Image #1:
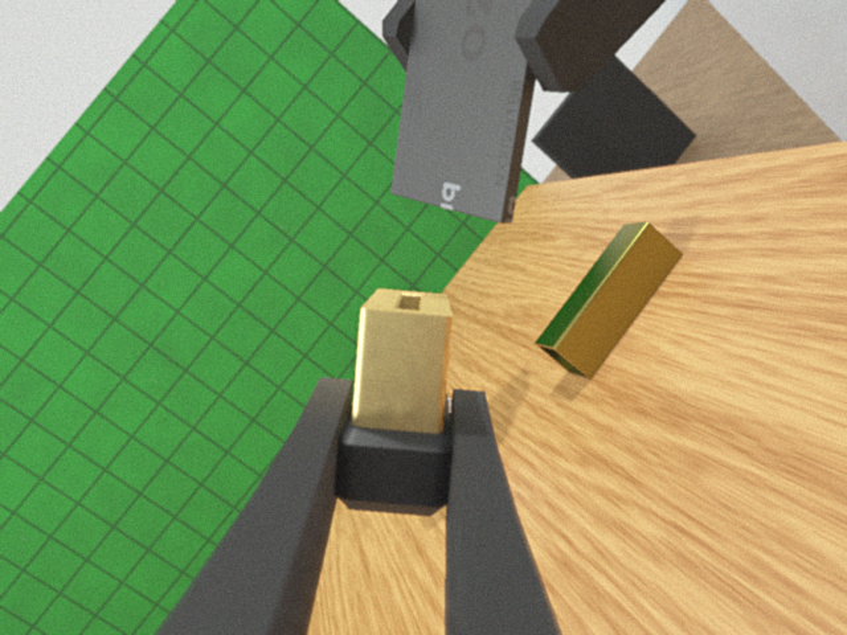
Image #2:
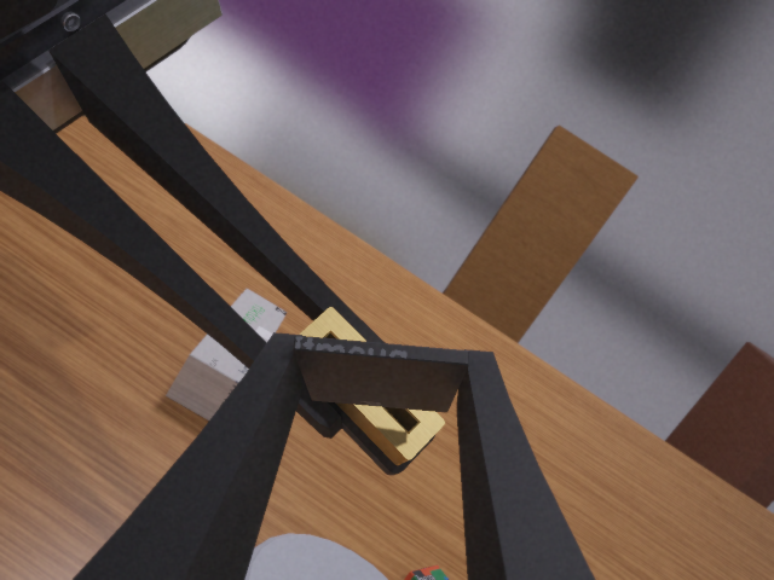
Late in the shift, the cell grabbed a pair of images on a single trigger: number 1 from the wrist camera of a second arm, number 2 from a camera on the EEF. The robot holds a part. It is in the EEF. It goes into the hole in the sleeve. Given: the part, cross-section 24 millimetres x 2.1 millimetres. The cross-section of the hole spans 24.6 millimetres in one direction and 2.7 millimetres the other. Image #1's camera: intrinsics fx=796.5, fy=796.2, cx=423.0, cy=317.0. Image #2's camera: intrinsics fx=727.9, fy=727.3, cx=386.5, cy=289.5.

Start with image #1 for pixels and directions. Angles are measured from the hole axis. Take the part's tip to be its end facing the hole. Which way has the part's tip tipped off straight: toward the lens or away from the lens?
Away from the lens, by 8°.

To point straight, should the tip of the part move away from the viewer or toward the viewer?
toward

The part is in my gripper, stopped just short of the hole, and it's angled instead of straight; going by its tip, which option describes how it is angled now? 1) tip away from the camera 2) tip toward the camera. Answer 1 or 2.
1

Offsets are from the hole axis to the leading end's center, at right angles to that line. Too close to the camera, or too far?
Too far.

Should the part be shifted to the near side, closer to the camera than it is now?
Yes

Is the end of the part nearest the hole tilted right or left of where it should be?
left

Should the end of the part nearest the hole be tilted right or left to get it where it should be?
right

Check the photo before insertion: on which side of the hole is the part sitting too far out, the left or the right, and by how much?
The right, 3.9 mm

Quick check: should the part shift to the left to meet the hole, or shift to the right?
It should shift to the left.
